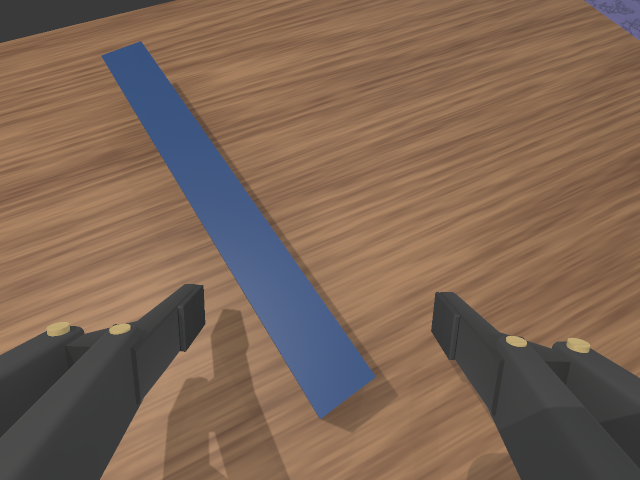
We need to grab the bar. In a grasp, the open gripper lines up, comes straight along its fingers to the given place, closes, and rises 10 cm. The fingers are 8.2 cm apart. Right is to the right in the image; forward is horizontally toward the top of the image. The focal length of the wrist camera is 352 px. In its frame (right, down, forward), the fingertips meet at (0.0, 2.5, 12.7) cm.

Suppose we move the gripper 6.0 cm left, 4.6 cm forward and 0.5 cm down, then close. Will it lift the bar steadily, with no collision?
No

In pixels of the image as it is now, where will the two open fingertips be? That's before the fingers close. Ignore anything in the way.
(82, 203) and (273, 209)

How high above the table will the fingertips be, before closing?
1.5 cm

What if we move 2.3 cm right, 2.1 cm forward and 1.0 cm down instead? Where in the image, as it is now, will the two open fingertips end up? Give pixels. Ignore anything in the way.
(275, 262) and (473, 268)

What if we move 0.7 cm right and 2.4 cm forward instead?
(232, 244) and (442, 251)
